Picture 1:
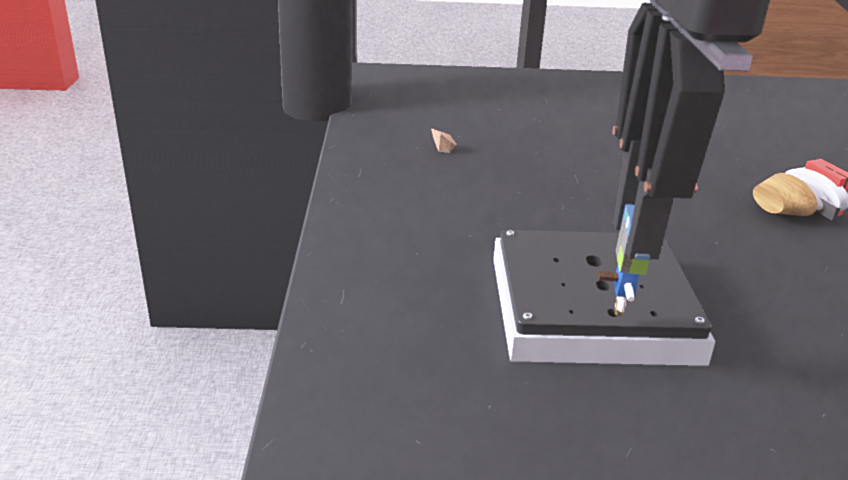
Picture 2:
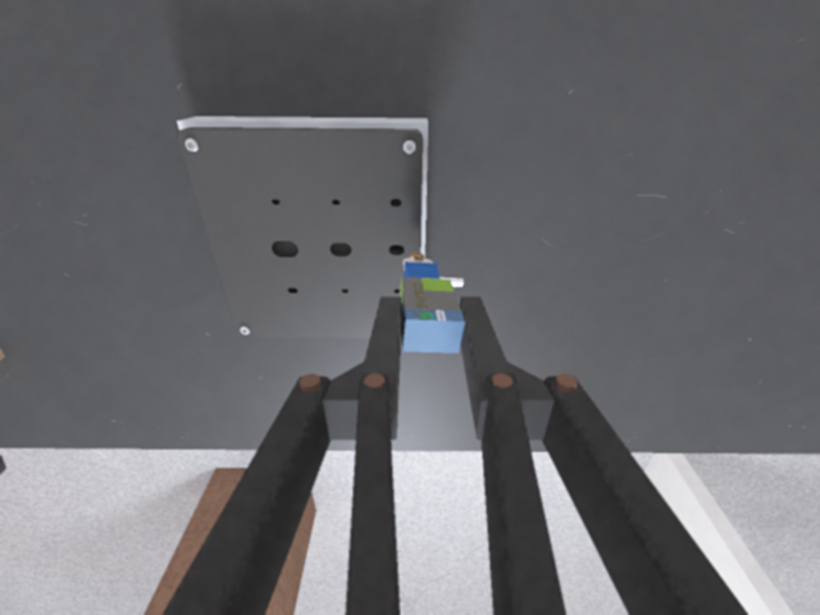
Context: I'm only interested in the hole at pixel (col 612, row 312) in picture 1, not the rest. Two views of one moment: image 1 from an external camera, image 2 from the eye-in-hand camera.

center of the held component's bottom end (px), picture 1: (618, 312)
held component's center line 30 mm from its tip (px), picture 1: (629, 265)
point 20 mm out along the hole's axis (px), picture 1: (618, 281)
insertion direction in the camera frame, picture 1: [-0.04, 0.86, 0.51]
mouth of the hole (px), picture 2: (396, 250)
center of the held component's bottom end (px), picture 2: (416, 256)
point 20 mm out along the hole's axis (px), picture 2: (394, 269)
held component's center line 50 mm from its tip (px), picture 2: (429, 320)
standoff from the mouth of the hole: 7.1 mm
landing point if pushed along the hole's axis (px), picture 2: (416, 250)
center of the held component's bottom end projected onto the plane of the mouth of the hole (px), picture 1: (616, 323)
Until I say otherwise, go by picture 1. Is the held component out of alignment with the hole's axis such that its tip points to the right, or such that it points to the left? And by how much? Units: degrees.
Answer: left, 2°
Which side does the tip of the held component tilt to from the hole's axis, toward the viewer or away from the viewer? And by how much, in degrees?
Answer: away, 4°
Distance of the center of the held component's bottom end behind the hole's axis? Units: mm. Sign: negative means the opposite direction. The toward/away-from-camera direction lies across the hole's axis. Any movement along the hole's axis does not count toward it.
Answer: -8.8
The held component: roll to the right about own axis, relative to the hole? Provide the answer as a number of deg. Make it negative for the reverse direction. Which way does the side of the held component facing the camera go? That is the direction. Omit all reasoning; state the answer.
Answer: -5
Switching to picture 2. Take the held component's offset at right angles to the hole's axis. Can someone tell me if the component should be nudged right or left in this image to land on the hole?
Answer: It should be nudged left.
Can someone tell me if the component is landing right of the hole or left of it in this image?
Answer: It's landing right of it.
